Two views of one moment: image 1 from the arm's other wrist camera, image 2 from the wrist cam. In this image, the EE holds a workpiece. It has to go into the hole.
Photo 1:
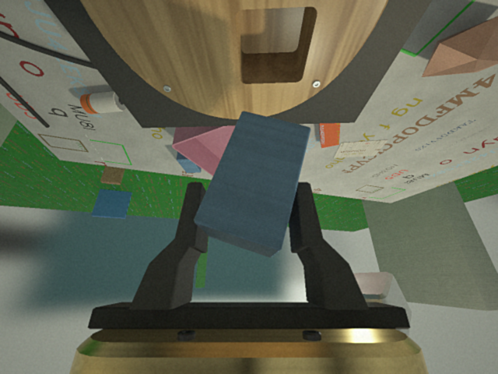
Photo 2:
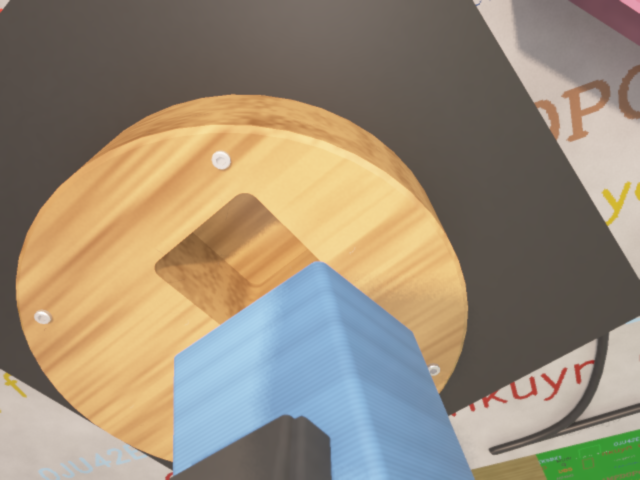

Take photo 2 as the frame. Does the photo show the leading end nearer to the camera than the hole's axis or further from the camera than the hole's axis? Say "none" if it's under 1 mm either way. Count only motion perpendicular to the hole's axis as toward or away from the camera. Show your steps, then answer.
Photo 2: leading end at (300, 342), hole at (245, 274)
Photo 1: leading end at (272, 140), hole at (273, 51)
Let g be the gap along the axis, d the offset away from photo 2's camera, and s the offset to the right in photo 2
s ≈ 13.8 mm
In photo 2 it looks 10.2 mm out along the axis: 0.58 g + 0.81 d - 0.08 s = 10.2
In photo 1 it looks 37.5 mm out along the axis: 0.53 g - 0.73 d + 0.44 s = 37.5
Solving: g = 39.5 mm, d = -14.4 mm
So: nearer

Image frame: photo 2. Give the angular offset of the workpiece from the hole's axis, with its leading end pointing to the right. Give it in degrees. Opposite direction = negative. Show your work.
Leading end at (300, 342)
10 mm back along its center line: (311, 391)
If it were straight, that would be at (299, 384)
The difference has a component of 13.9 px to the right
At about 5.97 px/mm, that's 13.9 / 5.97 = 2.3 mm
Its back end leans asin(2.3 / 10) = 13° that way, so its leading end points to the left
So: -13

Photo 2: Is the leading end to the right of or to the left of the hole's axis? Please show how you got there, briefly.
Leading end at (300, 342), hole at (245, 274)
Gap along the axis ≈ 39.7 mm
Pushed straight in, it lands at (304, 234)
Its miss has a component of 52.9 px to the right
Scale that way ≈ 3.84 px/mm
Offset = 52.9 / 3.84 = 13.8 mm
So: right

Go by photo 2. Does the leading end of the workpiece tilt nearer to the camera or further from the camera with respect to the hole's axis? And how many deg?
12 deg nearer
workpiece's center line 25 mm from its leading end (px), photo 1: (258, 181)
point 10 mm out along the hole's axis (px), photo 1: (274, 64)
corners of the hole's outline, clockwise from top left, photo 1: (234, 10), (319, 6), (301, 82), (240, 84)
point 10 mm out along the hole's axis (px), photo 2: (240, 296)
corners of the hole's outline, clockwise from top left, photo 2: (148, 268), (245, 187), (339, 279), (245, 344)
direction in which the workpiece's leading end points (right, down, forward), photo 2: [-0.22, -0.69, 0.69]
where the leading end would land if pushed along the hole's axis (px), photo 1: (269, 86)
